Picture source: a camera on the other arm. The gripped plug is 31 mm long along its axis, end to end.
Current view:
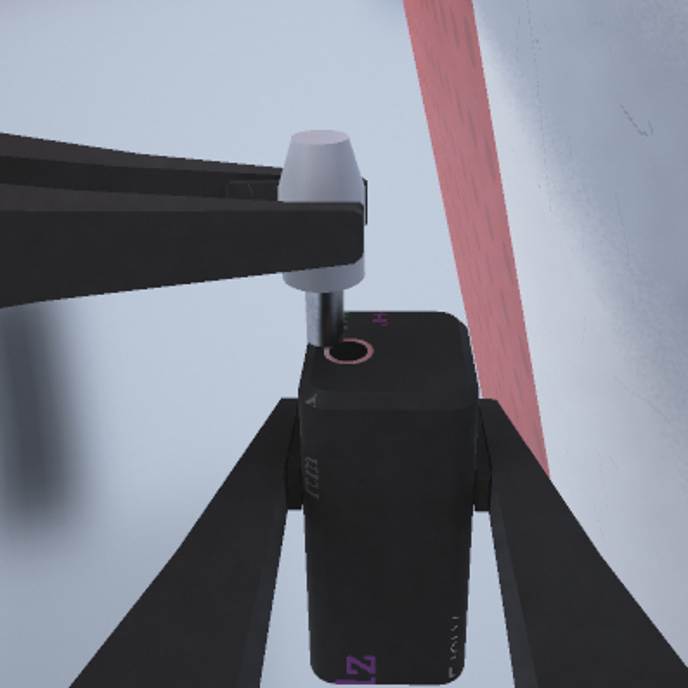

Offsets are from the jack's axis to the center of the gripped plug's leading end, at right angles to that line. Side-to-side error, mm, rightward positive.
-3.3 mm
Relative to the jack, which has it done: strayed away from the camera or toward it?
toward
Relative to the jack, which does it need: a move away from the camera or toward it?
away
